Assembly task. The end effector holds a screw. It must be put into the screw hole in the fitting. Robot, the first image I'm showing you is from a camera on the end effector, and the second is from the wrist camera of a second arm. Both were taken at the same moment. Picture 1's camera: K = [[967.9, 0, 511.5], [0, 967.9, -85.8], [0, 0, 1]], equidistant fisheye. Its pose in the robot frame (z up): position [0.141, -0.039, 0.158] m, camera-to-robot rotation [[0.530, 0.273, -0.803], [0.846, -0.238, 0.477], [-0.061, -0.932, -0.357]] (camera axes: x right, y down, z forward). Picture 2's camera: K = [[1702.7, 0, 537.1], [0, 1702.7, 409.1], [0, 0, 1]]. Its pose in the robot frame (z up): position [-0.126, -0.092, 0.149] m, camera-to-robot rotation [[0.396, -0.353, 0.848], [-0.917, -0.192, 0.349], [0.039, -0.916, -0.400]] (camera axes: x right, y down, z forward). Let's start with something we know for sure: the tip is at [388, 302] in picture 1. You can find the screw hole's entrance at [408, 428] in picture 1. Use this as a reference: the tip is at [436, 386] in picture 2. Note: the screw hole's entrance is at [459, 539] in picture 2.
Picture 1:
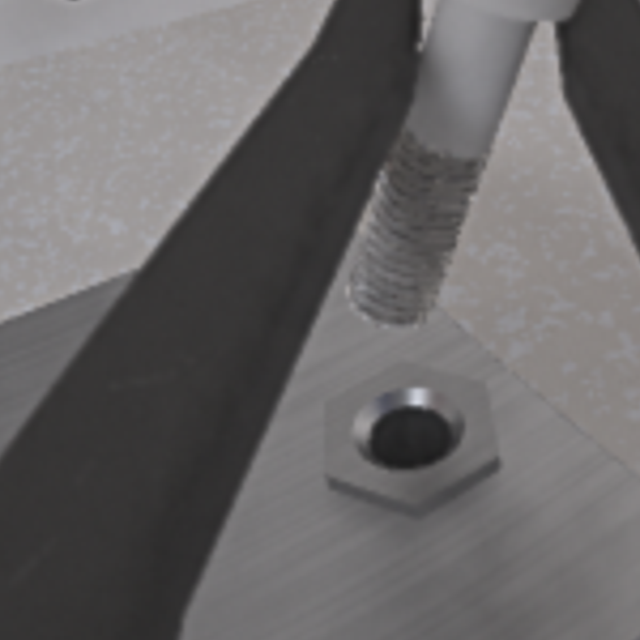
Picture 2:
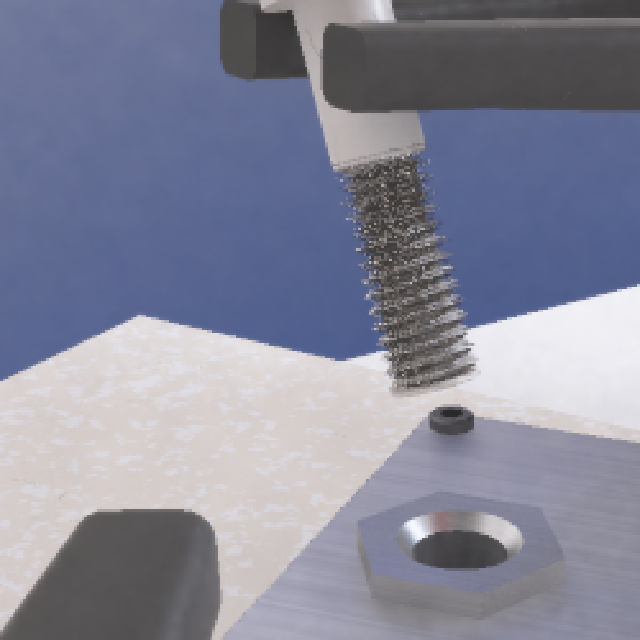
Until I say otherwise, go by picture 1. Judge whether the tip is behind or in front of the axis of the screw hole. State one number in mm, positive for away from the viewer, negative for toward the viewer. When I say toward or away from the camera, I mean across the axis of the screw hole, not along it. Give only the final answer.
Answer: 4.0
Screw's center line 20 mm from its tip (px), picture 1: [427, 187]
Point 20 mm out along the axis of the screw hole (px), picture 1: [389, 336]
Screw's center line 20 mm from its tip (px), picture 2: [396, 227]
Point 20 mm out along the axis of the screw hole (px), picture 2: [463, 398]
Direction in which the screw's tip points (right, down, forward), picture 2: [0.23, 0.96, 0.14]
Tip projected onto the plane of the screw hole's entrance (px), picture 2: [433, 547]
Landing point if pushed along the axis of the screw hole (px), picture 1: [409, 407]
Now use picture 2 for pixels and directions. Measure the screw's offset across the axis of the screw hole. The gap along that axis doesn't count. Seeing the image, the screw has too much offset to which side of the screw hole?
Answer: The left
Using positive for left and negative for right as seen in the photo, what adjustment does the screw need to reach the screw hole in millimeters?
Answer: -3.4 mm
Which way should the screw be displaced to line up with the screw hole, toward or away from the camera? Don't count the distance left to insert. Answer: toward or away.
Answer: away
